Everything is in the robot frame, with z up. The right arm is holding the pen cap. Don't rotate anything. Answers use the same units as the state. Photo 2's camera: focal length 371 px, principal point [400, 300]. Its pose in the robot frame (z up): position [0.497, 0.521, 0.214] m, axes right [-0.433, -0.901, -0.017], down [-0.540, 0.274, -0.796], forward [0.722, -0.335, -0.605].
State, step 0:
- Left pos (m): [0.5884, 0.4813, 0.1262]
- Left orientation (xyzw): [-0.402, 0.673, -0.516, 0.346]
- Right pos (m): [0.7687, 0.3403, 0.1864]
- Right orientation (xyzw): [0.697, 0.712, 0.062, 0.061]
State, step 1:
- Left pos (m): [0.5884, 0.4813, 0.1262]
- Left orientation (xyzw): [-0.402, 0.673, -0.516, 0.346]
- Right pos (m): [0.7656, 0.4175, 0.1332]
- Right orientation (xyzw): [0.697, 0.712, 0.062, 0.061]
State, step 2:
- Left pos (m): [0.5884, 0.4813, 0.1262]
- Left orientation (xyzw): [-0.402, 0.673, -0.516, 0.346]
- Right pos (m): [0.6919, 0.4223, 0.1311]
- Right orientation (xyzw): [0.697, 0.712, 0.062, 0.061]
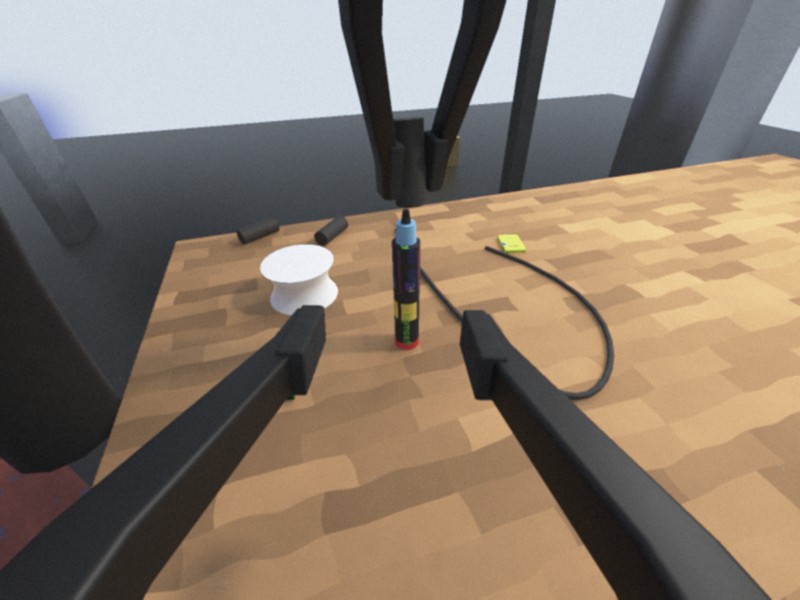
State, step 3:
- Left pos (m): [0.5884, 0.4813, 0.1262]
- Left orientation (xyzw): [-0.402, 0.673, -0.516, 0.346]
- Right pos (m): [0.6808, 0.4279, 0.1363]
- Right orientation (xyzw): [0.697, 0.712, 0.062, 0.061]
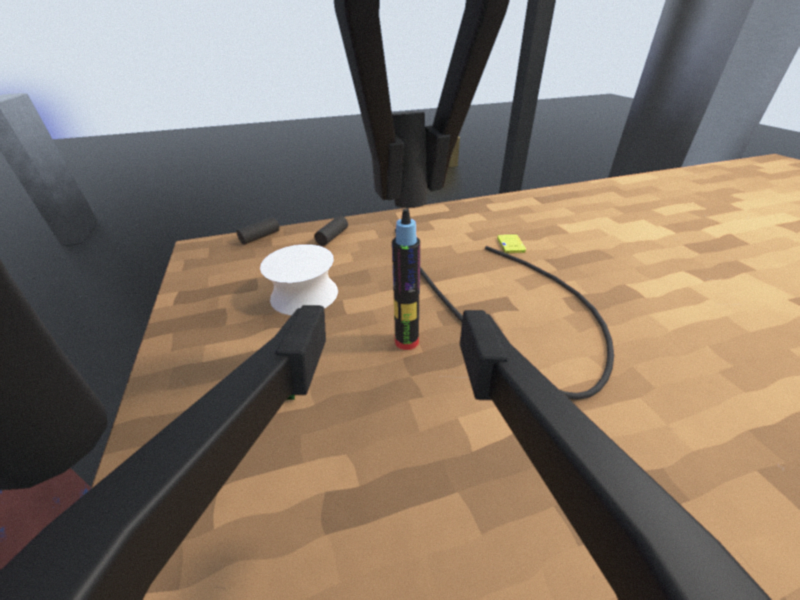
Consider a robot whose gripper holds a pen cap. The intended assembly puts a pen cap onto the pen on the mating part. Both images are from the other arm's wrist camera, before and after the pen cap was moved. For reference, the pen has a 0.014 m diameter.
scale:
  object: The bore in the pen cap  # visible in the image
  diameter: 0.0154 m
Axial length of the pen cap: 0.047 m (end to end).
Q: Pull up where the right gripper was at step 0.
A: [0.7687, 0.3403, 0.1864]
